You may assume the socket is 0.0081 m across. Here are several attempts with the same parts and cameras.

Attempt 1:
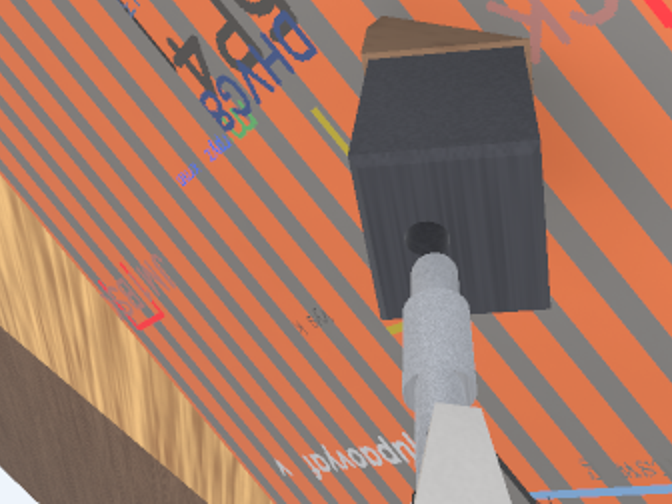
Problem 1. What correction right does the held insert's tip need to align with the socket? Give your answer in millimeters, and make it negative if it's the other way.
-1.4
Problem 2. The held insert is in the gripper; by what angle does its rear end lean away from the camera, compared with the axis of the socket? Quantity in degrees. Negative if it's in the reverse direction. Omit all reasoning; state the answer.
1
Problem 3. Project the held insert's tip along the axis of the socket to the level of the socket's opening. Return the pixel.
(435, 240)

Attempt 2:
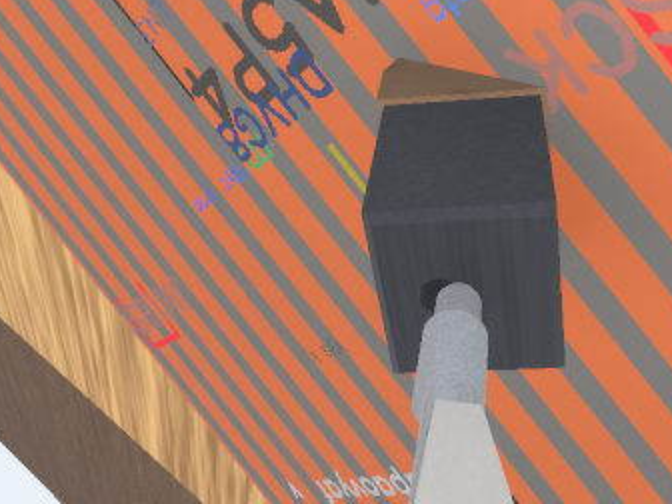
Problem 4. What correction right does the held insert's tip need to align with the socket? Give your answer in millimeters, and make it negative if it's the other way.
-3.3
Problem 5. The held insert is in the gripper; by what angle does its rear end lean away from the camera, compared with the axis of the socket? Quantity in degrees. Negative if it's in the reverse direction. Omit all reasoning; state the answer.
-8
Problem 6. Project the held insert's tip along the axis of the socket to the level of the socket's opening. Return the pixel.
(459, 292)
